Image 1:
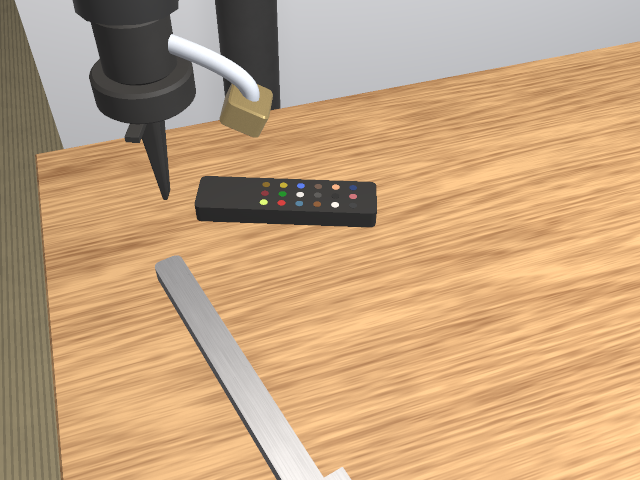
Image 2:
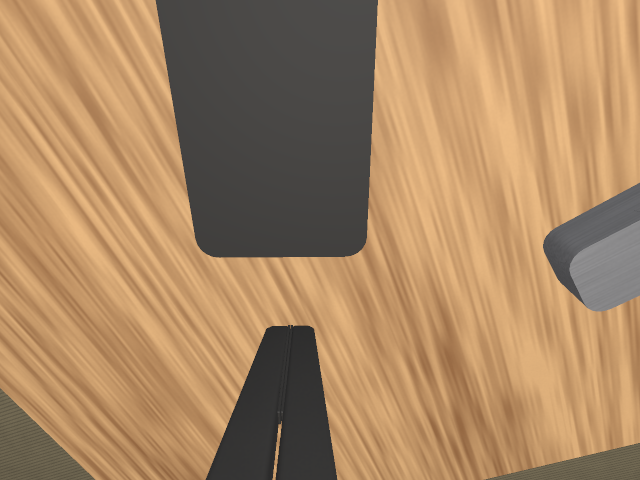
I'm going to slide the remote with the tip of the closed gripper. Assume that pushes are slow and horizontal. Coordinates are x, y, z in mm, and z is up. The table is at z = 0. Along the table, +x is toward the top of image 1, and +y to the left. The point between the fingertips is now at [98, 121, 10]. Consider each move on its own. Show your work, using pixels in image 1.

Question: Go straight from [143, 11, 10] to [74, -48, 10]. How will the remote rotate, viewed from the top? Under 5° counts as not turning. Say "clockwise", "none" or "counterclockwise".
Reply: Center of mass: [287, 201]
Path: [288, 165] to [352, 216]
Looking along the push, its line passes 32 mm left of the center of mass.
Pushing on the left turns it clockwise.
Answer: clockwise

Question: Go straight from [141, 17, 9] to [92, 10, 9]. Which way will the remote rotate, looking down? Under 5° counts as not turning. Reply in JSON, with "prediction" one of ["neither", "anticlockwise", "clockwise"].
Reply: Center of mass: [287, 201]
Path: [282, 167] to [288, 202]
Looking along the push, its line passes 1 mm left of the center of mass.
That leaves almost no lever to turn it.
Answer: {"prediction": "neither"}
